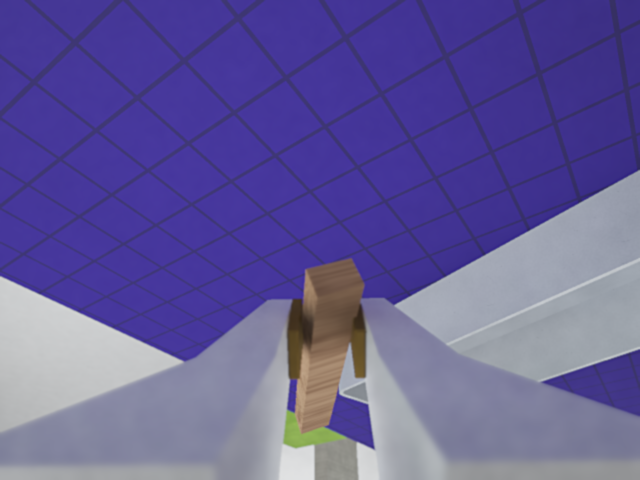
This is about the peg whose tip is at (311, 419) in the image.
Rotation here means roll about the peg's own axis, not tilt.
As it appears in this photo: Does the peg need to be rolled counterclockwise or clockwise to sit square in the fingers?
clockwise

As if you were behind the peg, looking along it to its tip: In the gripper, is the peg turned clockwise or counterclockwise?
counterclockwise

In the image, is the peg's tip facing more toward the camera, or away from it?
away
